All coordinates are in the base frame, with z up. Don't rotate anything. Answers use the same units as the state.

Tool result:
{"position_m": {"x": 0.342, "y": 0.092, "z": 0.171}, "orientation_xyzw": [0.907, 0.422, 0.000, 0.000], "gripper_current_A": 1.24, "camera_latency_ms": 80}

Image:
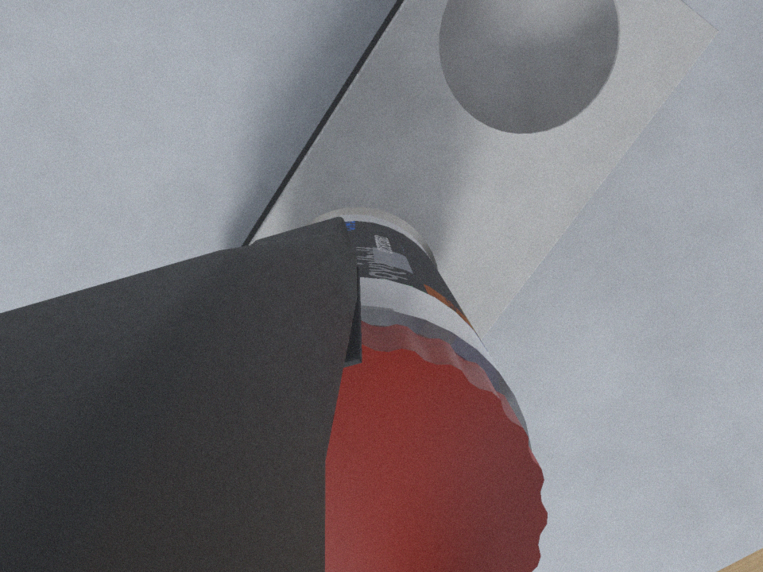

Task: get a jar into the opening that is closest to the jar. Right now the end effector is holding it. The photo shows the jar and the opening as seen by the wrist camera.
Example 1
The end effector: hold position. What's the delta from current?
{"x": 0.000, "y": 0.000, "z": 0.000}
